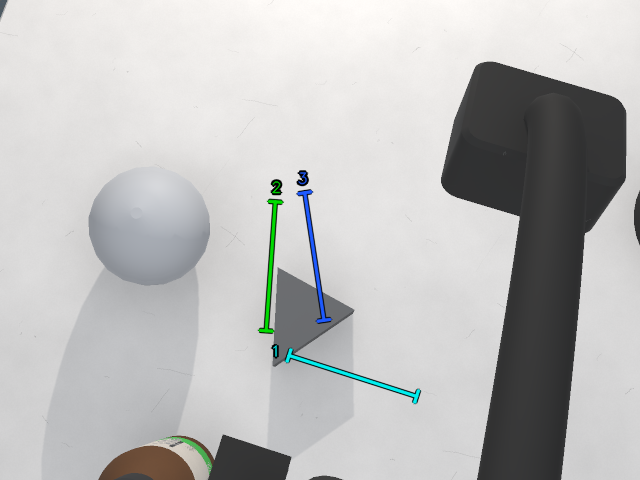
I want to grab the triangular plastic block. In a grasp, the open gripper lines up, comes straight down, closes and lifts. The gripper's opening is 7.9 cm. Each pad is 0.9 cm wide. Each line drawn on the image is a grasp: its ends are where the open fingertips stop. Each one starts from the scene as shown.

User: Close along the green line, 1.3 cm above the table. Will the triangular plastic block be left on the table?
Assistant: Yes

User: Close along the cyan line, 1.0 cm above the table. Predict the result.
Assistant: A finger hits the triangular plastic block on the way in.

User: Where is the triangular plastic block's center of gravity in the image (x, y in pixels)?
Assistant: (302, 315)
